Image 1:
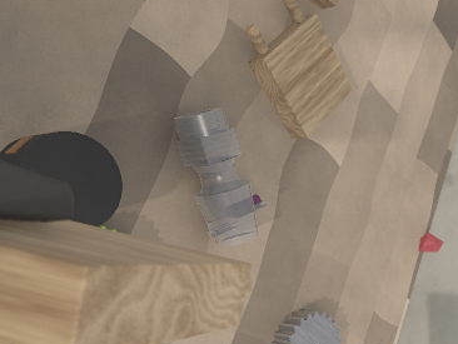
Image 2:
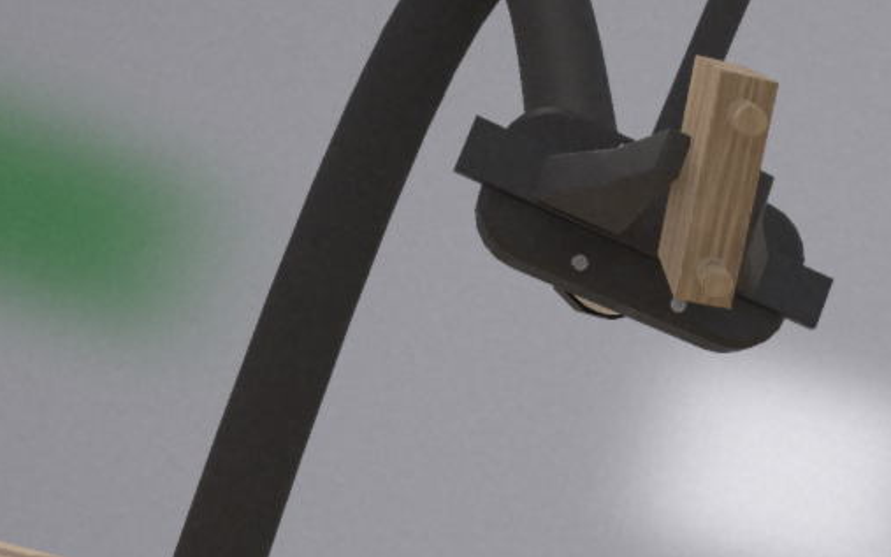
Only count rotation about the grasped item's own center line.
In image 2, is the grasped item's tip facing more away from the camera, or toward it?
toward
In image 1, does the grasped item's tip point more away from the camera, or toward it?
away
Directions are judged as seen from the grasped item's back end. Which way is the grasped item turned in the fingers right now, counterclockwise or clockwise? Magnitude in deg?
clockwise, 13°
